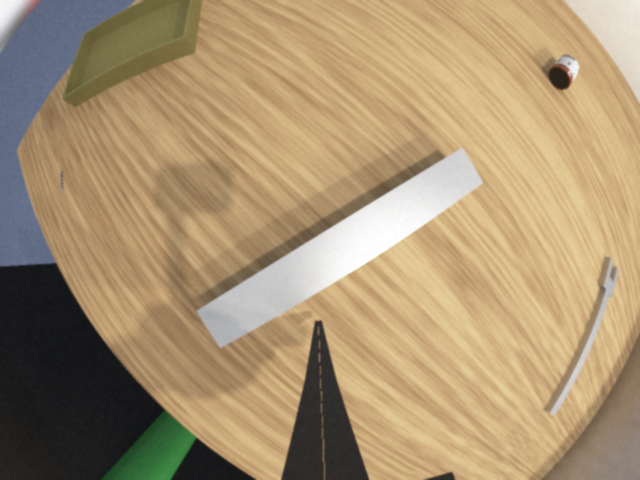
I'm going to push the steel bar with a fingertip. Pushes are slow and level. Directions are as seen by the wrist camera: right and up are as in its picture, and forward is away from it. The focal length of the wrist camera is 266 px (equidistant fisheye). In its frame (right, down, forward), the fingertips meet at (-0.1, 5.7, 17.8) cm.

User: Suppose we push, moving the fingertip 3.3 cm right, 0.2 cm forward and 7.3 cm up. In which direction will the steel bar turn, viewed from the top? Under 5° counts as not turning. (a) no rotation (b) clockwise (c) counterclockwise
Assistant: a

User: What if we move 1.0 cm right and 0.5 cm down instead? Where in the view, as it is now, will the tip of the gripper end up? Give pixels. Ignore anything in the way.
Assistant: (332, 329)

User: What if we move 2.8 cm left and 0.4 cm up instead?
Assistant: (277, 315)

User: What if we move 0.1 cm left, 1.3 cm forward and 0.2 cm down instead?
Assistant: (316, 319)

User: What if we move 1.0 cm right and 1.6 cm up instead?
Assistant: (332, 300)

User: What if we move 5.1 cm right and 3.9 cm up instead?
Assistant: (391, 266)
